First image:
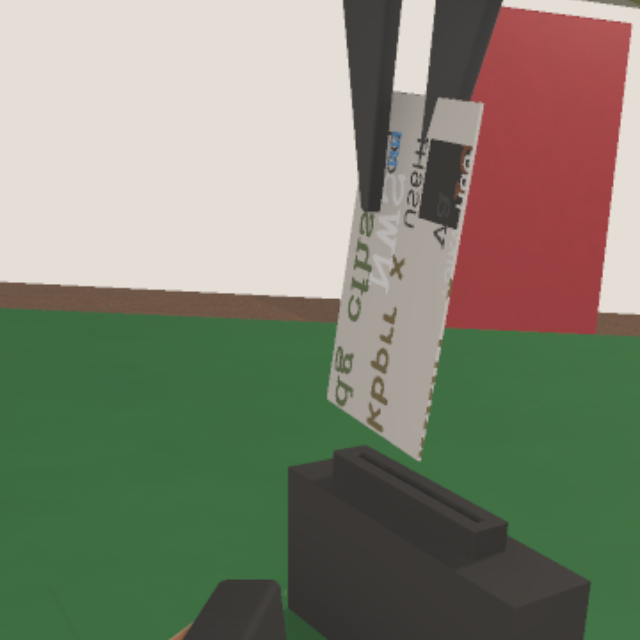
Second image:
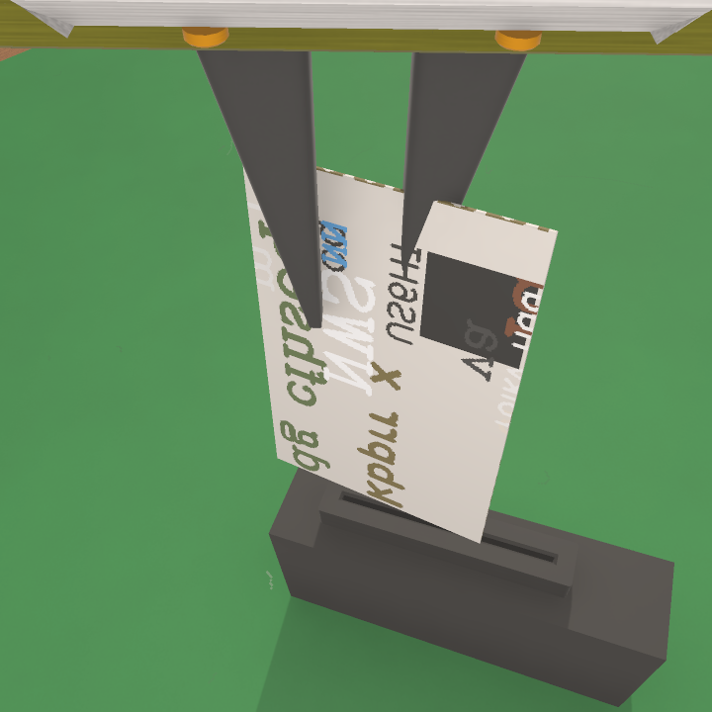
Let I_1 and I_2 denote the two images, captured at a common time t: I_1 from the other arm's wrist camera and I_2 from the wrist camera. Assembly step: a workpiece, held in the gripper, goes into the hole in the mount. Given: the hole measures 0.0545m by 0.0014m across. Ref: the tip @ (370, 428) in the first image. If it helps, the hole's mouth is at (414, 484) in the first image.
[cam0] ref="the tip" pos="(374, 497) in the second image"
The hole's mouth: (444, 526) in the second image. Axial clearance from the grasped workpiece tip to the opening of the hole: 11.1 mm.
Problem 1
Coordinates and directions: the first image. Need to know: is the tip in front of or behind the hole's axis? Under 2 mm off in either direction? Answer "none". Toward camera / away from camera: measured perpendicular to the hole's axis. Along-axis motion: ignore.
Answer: behind
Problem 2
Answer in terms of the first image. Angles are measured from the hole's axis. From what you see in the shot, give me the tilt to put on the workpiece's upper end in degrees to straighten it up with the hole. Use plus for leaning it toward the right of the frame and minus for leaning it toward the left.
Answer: -7°
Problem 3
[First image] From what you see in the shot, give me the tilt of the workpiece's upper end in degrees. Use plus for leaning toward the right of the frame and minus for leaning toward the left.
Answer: 7°
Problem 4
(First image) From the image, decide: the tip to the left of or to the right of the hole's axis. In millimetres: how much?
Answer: left, 12.5 mm
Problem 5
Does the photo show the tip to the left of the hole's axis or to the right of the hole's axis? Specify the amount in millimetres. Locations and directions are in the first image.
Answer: left, 12.5 mm
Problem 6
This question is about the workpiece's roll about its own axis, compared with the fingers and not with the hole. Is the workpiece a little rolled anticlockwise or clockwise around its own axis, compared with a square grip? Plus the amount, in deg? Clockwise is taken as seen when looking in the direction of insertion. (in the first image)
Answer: clockwise, 26 degrees
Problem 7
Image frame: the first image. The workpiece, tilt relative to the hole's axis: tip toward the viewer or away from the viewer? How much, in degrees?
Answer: toward, 4 degrees
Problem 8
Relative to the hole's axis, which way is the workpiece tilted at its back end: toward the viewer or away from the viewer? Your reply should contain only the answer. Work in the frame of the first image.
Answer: away
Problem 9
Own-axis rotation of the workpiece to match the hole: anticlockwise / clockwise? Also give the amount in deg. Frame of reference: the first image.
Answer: anticlockwise, 7 degrees
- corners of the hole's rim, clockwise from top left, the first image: (357, 454), (362, 453), (479, 518), (475, 520)
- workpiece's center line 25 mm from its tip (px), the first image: (384, 338)
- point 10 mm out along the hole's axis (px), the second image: (446, 508)
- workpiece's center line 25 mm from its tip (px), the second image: (377, 432)
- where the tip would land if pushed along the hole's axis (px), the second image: (375, 517)
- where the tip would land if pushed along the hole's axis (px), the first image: (369, 466)
